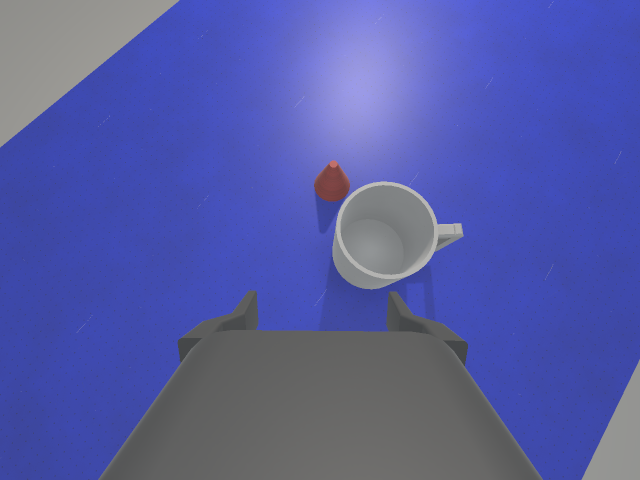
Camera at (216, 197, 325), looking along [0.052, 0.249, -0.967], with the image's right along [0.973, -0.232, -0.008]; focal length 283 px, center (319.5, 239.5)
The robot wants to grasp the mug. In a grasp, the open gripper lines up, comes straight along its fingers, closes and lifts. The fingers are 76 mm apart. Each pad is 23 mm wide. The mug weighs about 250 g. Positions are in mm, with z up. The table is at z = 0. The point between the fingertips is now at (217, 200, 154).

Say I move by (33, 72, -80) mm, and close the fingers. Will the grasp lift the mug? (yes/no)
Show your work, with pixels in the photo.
Open fingertips: (297, 224) and (379, 224)
Their height above the table: 75 mm
Way in: clear.
The fingers overlap it by 31 mm from their tips.
Width at the pads: 8 mm
Once gripped, the pads press on it about 10° from head-on.
Weight: about 250 g
Center of mass: (380, 243)
The pads can hold that.
Answer: yes
